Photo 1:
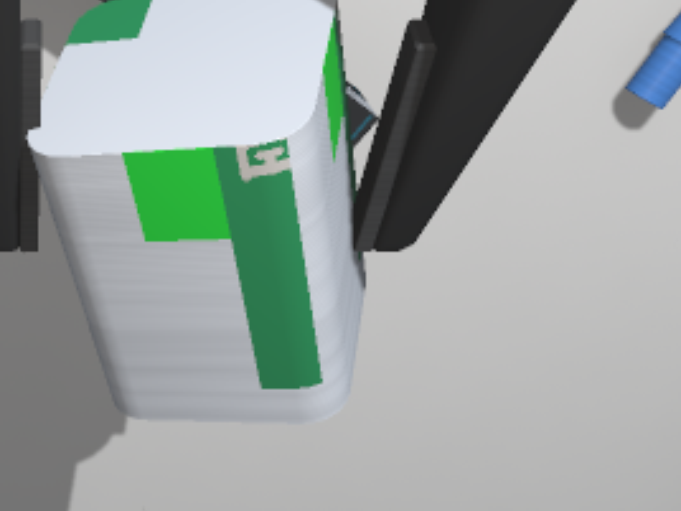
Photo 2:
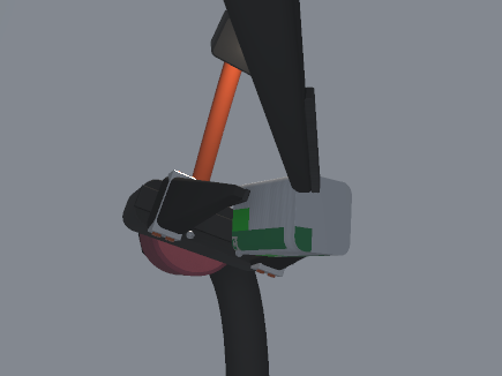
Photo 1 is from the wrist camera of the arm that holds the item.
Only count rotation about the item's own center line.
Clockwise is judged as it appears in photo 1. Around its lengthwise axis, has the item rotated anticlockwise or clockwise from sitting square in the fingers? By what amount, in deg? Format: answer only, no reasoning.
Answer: 16° clockwise
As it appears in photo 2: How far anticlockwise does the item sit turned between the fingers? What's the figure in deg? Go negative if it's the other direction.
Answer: 16
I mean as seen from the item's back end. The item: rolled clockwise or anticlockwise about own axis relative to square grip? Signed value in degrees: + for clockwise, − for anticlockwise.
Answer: 16
